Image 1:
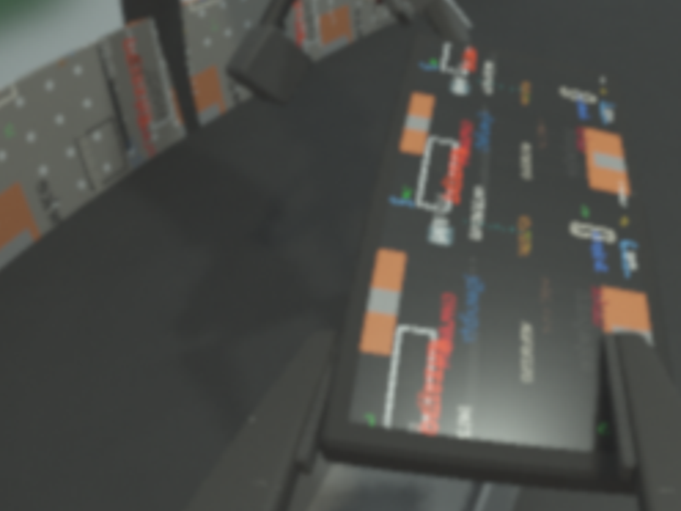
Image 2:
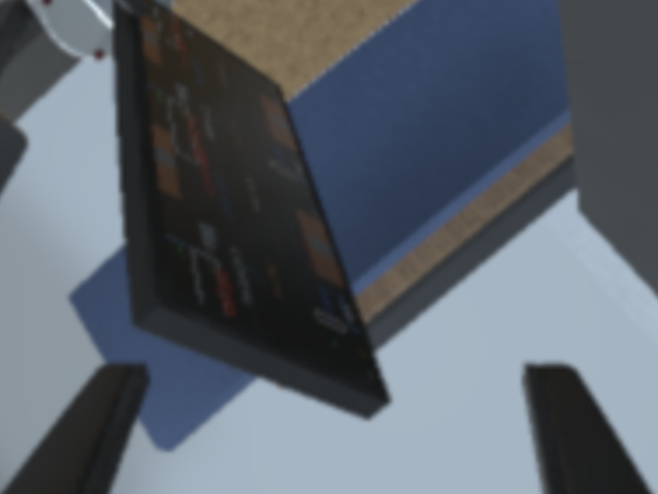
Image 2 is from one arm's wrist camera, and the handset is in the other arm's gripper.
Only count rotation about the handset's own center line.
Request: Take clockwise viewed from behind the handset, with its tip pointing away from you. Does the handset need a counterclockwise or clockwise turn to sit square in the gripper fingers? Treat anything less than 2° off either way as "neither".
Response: Counterclockwise
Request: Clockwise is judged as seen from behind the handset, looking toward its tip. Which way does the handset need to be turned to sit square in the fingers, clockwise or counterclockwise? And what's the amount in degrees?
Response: Counterclockwise, 15°
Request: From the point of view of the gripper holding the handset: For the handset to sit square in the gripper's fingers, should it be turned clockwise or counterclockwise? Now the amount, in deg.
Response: Counterclockwise, 15°
